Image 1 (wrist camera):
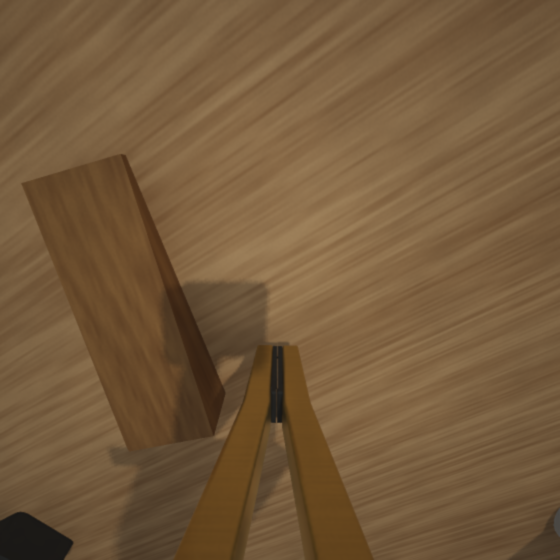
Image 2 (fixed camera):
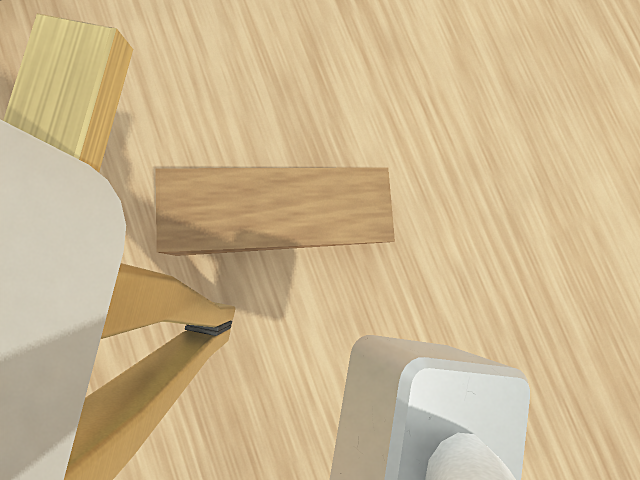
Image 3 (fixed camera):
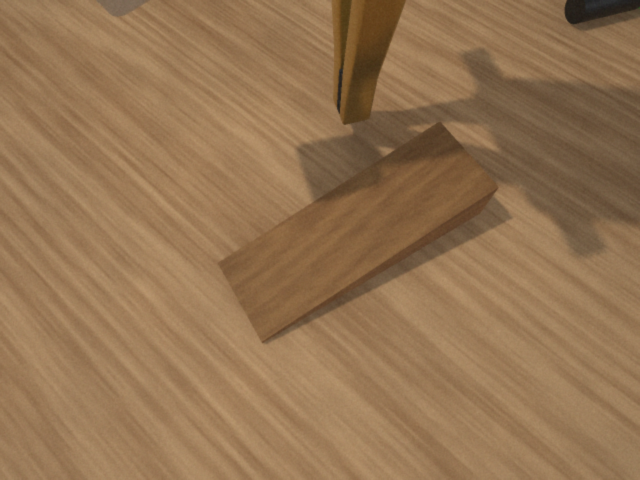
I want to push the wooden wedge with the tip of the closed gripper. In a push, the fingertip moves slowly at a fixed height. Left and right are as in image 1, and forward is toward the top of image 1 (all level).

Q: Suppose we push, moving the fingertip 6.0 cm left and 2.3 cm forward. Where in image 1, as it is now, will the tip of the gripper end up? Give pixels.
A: [127, 310]

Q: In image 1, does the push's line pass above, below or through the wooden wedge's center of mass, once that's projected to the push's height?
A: Above it

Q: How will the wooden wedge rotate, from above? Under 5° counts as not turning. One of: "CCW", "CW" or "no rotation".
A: CCW
